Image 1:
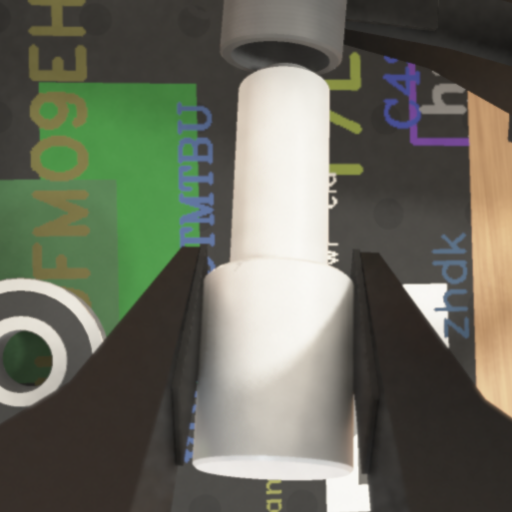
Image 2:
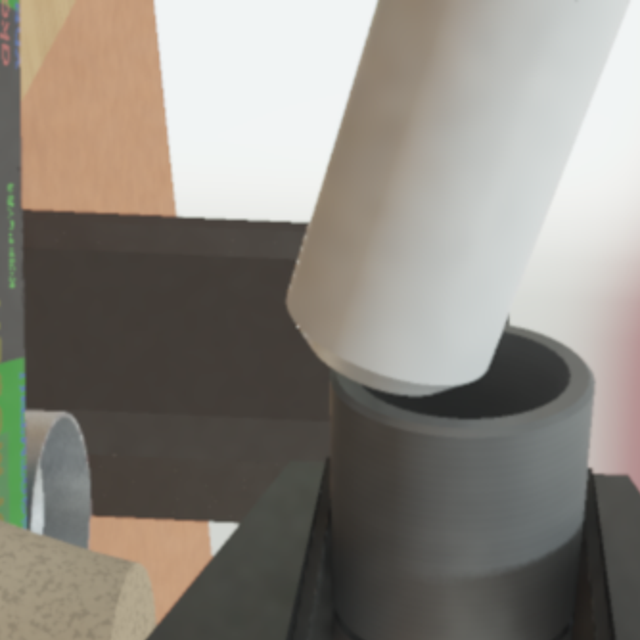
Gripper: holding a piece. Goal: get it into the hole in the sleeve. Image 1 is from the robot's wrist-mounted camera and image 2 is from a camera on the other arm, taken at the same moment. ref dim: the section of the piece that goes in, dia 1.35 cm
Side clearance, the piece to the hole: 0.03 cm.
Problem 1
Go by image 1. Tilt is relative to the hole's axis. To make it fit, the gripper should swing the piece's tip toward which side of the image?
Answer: Right
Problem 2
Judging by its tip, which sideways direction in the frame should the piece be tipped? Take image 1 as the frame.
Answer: Right
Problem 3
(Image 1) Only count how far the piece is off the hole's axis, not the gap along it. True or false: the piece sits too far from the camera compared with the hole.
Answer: True
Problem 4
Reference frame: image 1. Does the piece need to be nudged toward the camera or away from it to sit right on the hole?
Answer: Toward it
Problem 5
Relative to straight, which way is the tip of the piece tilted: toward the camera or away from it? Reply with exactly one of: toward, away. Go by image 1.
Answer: away
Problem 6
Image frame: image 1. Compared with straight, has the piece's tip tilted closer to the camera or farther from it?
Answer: Farther from the camera.
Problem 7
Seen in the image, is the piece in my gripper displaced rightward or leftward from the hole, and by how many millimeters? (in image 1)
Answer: Rightward, 0.9 mm
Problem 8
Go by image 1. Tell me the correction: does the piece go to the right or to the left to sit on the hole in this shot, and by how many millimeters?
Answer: To the left, 0.9 millimeters
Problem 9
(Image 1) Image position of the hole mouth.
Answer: [280, 58]
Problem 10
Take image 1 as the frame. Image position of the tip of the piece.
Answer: [284, 81]
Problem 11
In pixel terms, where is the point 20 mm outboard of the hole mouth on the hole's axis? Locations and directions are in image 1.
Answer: [268, 198]
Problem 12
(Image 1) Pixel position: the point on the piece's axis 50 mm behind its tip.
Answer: [274, 413]
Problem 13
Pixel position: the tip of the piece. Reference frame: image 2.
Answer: [379, 355]
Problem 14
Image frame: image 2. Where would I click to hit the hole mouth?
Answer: [462, 370]
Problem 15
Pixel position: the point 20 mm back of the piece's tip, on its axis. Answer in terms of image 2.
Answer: [484, 54]
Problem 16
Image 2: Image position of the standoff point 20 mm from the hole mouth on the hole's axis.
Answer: [475, 58]
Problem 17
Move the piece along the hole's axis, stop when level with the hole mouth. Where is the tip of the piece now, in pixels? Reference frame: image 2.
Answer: [379, 377]
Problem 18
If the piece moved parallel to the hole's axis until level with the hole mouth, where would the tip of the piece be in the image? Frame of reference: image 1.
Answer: [285, 71]
